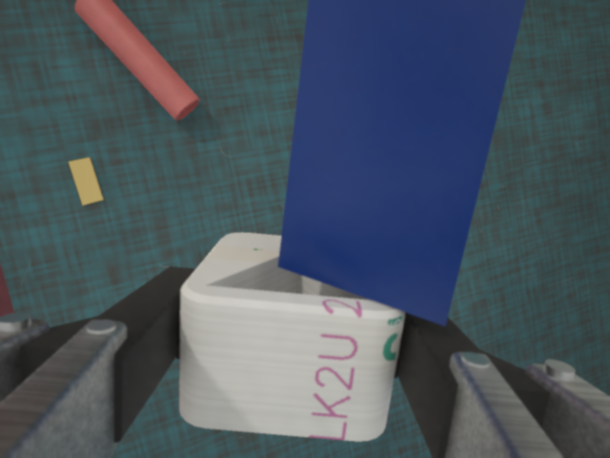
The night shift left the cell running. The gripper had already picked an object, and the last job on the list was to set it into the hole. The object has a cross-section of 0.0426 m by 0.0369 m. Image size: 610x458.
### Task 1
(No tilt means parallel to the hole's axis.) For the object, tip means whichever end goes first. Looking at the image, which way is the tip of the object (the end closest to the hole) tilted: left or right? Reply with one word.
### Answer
left
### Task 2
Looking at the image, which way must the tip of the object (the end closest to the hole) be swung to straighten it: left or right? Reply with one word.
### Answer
right
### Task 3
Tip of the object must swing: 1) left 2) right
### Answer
2
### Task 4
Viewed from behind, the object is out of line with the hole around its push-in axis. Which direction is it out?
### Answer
Clockwise
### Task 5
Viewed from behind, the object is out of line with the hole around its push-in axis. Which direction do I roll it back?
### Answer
Counterclockwise
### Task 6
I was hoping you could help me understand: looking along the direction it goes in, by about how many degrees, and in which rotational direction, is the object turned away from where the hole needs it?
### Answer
31.3° clockwise
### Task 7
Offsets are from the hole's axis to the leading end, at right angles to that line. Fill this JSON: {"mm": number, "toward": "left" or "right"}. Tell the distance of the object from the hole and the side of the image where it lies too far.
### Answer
{"mm": 19, "toward": "right"}
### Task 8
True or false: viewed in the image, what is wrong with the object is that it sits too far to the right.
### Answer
True
